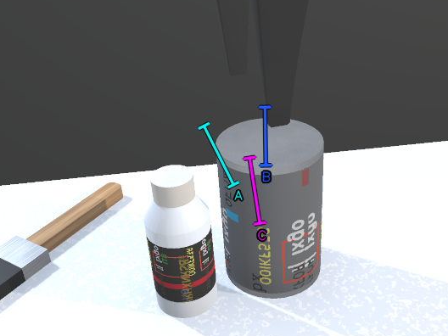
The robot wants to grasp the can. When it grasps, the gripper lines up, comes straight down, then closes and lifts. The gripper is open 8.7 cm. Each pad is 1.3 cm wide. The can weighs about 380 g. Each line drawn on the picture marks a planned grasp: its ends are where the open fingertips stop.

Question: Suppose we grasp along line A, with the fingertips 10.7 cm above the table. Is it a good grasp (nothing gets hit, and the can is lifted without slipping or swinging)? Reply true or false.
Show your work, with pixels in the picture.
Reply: Open fingertips: (203, 125) and (233, 184)
Way in: clear.
The fingers overlap it by 0.3 cm from their tips.
They meet a corner or a slope.
That's too steep for friction to hold.
Answer: false
